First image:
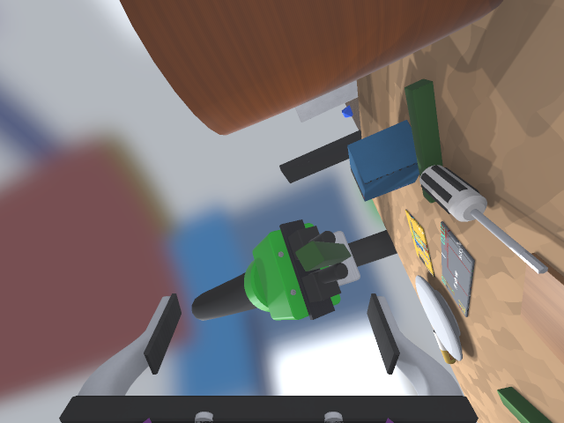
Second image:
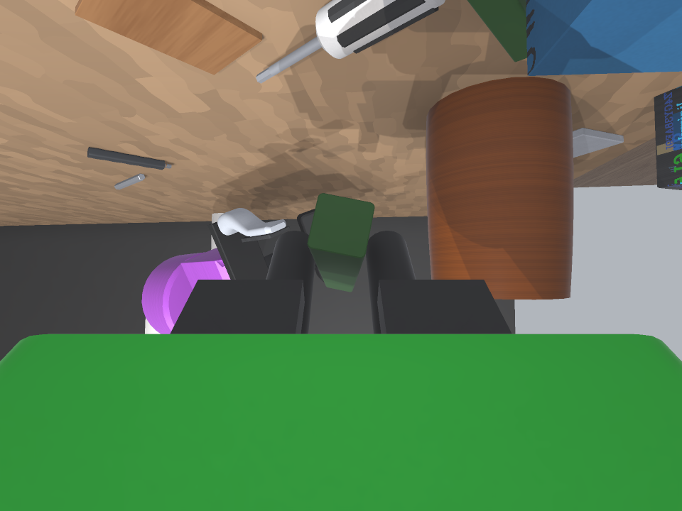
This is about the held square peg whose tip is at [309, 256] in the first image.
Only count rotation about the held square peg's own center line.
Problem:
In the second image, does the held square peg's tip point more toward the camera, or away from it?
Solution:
away

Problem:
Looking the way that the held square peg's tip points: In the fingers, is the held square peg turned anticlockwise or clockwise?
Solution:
clockwise

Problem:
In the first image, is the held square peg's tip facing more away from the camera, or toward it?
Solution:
toward
